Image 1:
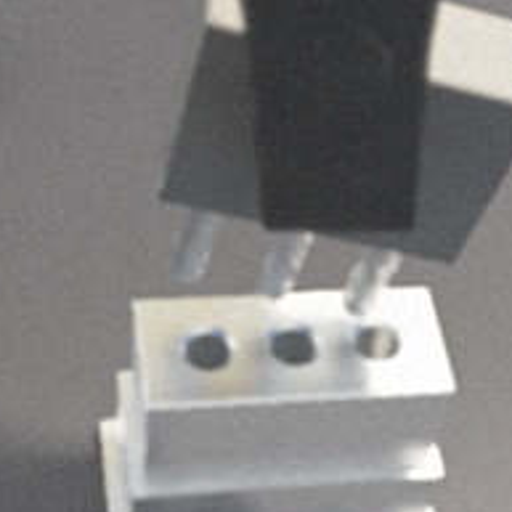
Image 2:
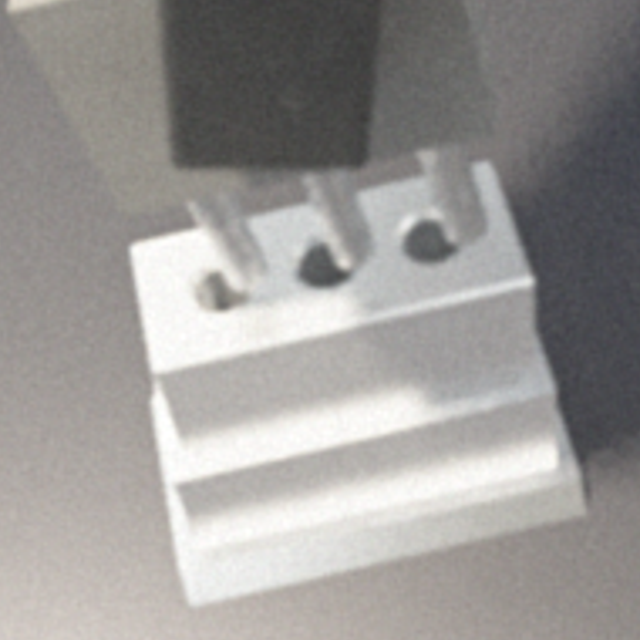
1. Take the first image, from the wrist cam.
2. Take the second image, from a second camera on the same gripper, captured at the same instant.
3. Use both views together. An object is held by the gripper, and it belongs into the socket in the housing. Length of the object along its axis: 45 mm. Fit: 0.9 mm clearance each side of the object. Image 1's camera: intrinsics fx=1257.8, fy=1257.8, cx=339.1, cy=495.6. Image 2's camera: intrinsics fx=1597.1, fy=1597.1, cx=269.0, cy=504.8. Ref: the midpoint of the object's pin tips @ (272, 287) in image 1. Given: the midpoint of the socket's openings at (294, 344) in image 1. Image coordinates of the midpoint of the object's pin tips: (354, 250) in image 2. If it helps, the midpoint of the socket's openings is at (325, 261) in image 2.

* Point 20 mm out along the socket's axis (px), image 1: (313, 244)
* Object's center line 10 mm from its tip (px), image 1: (292, 239)
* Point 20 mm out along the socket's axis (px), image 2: (302, 134)
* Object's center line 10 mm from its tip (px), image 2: (329, 186)
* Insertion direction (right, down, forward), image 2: [0.15, 0.51, 0.85]
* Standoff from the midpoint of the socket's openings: 6.5 mm
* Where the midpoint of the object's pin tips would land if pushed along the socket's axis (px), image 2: (360, 288)
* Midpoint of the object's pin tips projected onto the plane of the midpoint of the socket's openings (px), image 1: (267, 317)

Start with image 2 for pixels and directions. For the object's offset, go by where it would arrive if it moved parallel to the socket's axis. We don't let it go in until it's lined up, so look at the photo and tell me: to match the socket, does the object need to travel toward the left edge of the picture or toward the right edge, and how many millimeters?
Toward the left edge, 3.4 mm

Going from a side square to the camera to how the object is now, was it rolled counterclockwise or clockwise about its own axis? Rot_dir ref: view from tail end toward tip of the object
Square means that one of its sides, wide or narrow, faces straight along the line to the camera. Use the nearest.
Clockwise

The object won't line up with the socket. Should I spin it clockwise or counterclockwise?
Spin it 10° counterclockwise.

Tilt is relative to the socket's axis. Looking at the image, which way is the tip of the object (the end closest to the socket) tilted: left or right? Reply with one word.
right

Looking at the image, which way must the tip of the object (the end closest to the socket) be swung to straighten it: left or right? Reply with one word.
left

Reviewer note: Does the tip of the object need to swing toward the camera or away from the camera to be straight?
The tip needs to swing 3° away from the camera.

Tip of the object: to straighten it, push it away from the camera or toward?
Away

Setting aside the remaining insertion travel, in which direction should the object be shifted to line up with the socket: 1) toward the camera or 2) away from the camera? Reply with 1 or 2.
2

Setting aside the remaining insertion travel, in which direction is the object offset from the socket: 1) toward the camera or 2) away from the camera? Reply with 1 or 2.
1

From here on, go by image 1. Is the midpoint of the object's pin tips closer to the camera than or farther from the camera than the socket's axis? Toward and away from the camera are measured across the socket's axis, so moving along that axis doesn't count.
Farther

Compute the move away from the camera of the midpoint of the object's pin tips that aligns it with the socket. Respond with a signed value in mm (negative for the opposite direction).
-3.8

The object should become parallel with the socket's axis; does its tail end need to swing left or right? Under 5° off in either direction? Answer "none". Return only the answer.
Left
